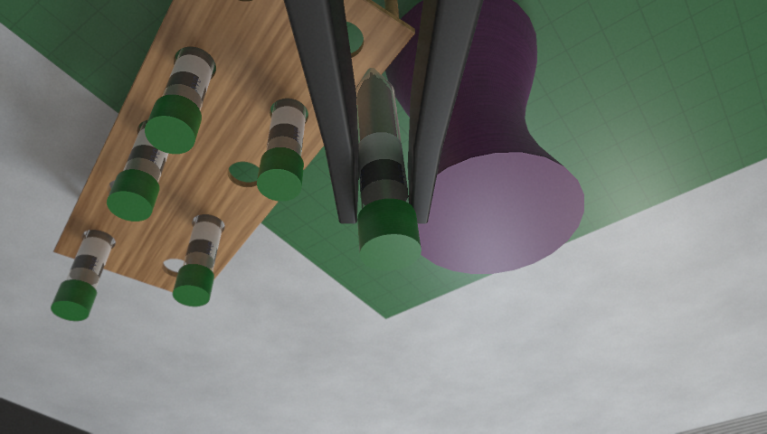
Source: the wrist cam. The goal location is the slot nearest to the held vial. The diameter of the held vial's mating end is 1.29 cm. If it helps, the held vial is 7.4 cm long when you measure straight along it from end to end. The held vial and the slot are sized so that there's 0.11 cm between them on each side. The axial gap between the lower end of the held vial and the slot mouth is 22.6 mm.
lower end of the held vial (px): [371, 71]
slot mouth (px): [342, 40]
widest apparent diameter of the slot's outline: 43 px
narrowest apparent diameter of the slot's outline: 38 px
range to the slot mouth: 22.0 cm
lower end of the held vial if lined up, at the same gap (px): [341, 76]
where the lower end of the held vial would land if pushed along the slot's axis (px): [370, 36]

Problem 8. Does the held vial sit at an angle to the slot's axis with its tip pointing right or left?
left

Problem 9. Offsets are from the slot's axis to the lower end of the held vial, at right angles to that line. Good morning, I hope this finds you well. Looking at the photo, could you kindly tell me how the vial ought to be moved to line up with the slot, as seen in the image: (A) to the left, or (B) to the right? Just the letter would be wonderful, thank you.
A

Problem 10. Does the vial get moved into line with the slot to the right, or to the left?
left

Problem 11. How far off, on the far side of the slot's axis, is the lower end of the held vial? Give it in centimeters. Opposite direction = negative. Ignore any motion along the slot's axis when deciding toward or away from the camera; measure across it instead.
-0.19

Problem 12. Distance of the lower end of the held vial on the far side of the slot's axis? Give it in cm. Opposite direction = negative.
-0.19

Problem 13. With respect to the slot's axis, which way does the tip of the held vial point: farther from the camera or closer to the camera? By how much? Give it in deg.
4 degrees closer

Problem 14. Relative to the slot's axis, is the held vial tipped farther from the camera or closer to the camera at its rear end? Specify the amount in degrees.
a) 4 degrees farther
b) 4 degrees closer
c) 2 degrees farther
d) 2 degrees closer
a
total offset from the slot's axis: 1.03 cm
